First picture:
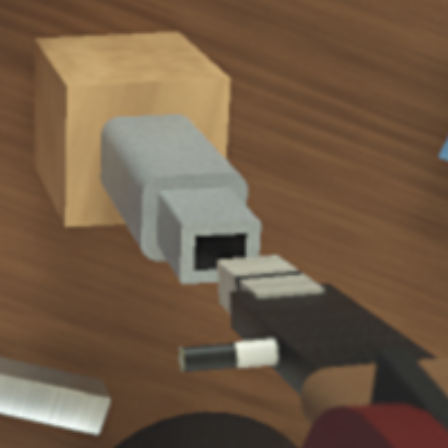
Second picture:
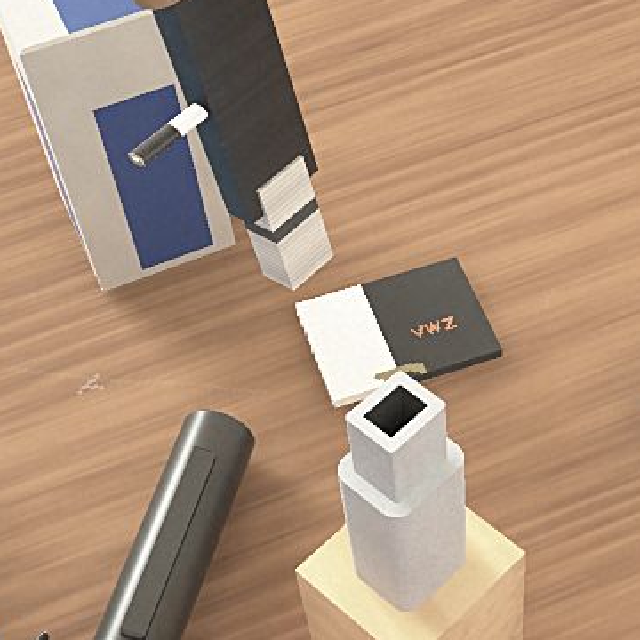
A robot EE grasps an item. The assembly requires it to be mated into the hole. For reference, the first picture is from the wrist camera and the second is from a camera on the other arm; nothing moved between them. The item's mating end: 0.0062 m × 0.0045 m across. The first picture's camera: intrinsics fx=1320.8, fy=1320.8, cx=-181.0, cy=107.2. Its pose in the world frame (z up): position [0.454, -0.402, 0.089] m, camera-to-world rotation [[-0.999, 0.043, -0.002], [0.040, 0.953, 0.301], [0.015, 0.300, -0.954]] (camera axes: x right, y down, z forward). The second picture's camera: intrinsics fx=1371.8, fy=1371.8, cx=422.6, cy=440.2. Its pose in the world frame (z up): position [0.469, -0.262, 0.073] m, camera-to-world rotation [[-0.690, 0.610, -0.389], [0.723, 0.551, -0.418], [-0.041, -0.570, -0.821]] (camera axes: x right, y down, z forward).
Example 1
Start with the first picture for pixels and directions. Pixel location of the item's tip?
[247, 278]
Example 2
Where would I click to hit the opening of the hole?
[220, 252]
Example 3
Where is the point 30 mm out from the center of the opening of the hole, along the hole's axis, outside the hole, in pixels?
[310, 372]
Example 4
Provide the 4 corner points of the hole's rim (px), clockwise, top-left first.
[194, 235], [247, 232], [245, 268], [193, 271]
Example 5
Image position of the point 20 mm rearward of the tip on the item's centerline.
[317, 336]
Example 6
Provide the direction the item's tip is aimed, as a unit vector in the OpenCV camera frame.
[0.01, -0.12, 0.99]
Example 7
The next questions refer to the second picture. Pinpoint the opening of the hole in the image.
[395, 410]
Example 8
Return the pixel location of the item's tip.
[299, 266]
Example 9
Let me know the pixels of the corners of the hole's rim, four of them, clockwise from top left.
[362, 416], [399, 384], [428, 405], [391, 438]
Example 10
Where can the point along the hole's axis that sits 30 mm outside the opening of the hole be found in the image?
[378, 236]
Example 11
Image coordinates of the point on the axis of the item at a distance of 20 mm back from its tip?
[246, 110]
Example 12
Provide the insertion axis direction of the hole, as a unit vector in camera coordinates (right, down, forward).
[0.04, 0.57, 0.82]
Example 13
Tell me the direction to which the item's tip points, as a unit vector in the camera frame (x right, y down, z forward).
[0.18, 0.65, 0.74]
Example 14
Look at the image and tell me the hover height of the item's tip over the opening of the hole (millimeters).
23.8 mm
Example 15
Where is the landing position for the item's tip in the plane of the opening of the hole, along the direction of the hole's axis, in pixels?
[321, 400]
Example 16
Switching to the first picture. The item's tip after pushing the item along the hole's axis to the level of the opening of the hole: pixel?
[183, 195]
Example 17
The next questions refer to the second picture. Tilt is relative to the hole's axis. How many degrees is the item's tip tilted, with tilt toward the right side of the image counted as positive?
7°
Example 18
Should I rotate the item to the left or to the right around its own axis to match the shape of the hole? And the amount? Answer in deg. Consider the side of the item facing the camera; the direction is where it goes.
left, 3°
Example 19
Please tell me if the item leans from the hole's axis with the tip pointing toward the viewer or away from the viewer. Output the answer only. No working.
toward
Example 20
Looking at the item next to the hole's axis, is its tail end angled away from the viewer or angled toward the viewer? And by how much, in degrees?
away, 7°
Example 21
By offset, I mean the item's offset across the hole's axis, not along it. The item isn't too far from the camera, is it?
Yes, it is.
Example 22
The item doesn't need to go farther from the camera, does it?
No, it doesn't.
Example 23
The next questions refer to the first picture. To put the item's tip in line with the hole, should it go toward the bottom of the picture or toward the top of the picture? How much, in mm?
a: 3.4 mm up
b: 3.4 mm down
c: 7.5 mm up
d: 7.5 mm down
d
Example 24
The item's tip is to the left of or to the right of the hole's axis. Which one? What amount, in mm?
left, 5.1 mm
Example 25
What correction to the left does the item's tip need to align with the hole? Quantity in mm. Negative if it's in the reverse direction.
-5.1
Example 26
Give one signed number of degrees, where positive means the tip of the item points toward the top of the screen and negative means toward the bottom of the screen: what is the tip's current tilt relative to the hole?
-10
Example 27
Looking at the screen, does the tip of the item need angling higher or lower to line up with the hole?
Higher
